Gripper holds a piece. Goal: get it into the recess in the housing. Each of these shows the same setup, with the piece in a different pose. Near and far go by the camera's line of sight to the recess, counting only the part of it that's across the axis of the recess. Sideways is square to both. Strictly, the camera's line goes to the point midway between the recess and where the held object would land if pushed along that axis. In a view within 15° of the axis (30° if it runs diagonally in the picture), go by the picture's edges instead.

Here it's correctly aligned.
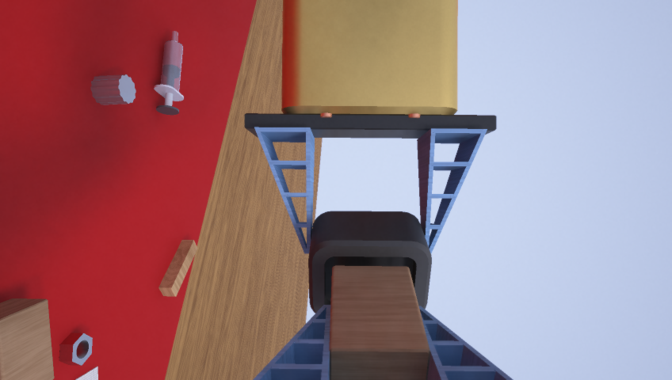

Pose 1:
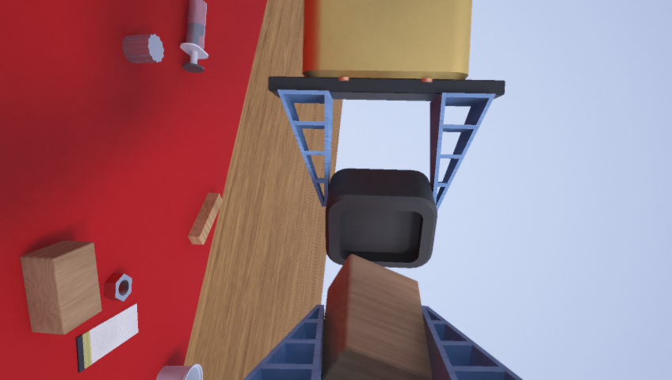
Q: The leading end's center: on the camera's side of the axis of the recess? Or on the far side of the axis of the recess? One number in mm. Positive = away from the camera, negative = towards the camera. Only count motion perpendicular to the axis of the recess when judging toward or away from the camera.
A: 4
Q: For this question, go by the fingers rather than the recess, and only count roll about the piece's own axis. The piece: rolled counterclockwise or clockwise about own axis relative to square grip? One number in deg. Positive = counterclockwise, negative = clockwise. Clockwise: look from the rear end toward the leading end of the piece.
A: -25
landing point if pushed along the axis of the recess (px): (371, 245)
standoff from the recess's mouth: 25 mm

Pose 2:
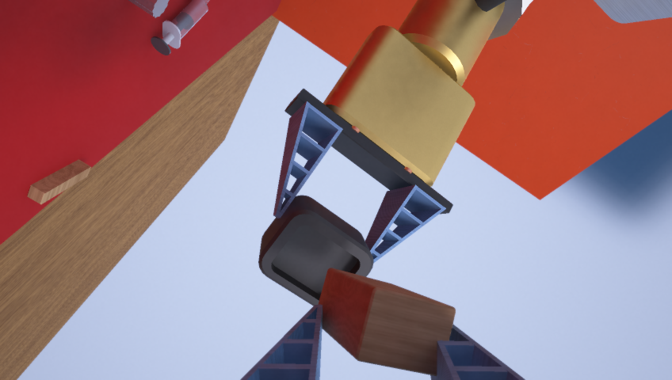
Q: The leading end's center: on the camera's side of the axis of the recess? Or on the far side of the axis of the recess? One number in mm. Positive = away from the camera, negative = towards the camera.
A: 4
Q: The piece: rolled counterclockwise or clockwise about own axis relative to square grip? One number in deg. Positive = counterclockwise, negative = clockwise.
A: -16
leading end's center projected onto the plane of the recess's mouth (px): (343, 266)
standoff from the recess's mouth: 31 mm

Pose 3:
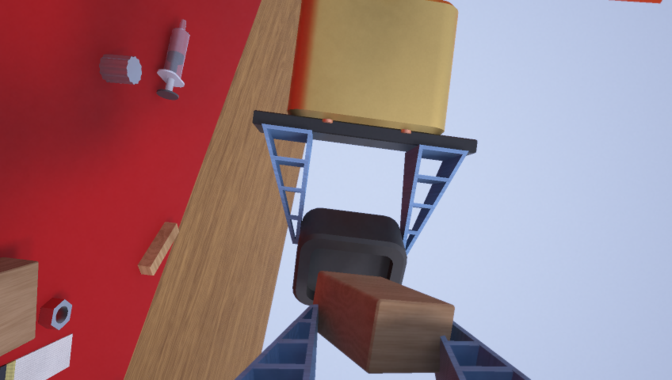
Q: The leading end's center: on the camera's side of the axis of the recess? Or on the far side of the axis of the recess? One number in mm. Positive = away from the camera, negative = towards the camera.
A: -3
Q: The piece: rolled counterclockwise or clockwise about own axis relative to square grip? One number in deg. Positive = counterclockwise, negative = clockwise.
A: -10
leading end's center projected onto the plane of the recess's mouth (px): (346, 272)
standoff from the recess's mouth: 19 mm

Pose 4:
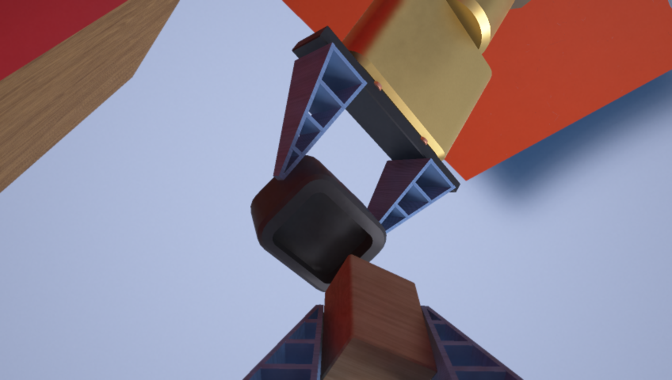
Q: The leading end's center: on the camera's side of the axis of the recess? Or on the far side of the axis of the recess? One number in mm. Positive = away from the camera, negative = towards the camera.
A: 21
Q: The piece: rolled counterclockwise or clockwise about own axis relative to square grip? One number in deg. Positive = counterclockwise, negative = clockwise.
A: -27
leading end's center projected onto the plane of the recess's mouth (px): (359, 271)
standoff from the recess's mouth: 12 mm
